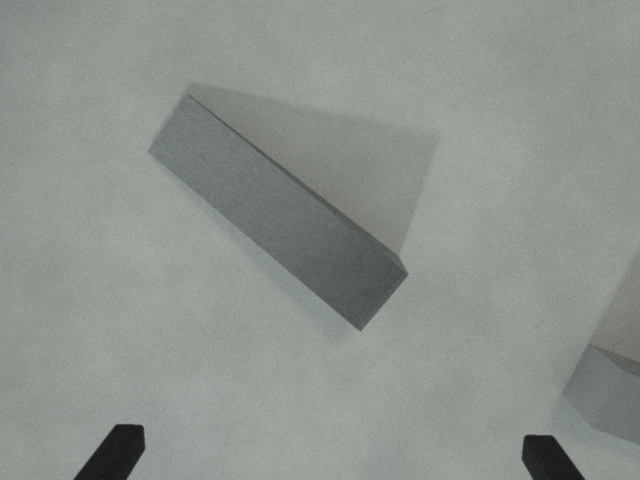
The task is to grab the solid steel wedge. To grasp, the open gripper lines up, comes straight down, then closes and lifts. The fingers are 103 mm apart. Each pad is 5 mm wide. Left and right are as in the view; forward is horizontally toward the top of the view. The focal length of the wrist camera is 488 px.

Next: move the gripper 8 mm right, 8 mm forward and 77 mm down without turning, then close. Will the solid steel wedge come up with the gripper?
No

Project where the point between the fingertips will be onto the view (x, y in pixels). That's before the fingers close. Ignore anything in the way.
[350, 314]

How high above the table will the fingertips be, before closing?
14 mm

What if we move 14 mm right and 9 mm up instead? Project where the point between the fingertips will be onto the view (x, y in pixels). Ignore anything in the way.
[387, 464]

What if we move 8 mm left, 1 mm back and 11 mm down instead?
[305, 421]

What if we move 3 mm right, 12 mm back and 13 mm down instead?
[343, 451]

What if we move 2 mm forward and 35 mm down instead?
[332, 374]
